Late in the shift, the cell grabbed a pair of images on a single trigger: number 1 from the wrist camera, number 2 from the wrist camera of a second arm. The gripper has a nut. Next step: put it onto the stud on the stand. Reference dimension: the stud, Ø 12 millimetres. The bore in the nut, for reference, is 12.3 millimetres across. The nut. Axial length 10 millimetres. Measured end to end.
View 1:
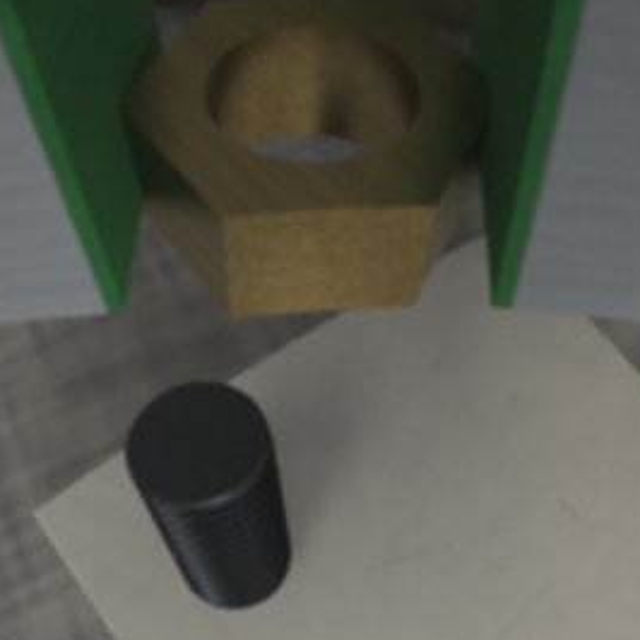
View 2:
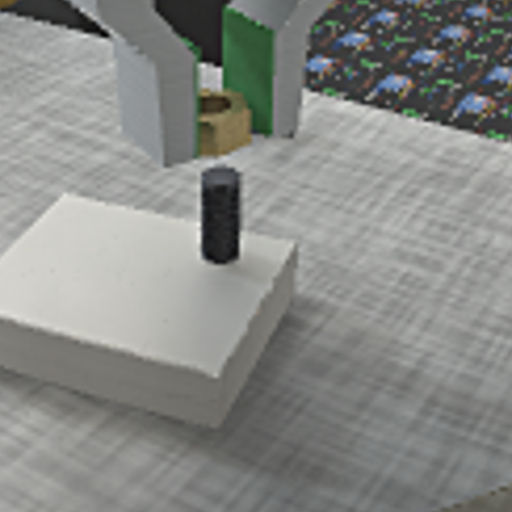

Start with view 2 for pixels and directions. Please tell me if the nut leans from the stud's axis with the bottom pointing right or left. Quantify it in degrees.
right, 5°

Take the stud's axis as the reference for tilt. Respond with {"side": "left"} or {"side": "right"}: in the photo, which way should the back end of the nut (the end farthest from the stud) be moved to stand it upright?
{"side": "right"}

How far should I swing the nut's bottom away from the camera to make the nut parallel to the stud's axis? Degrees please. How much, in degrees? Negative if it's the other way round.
0

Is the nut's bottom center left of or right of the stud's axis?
left

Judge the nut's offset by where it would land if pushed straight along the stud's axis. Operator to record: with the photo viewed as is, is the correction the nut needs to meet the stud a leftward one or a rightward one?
Rightward

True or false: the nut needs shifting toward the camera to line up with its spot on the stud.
False

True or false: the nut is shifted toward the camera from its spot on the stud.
True

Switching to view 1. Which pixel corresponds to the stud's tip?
x=196, y=440

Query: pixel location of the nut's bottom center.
x=308, y=197

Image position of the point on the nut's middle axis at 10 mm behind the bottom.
x=312, y=91

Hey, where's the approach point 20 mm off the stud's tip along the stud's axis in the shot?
x=145, y=287

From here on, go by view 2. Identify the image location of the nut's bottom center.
x=211, y=140

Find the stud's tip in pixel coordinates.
x=221, y=175

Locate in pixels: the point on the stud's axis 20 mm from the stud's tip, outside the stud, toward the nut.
x=222, y=111

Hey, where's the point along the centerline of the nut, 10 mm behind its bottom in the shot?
x=208, y=105

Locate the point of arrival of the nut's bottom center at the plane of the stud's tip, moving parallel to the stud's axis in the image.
x=210, y=198

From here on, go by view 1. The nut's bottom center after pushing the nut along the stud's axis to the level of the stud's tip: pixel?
x=317, y=341
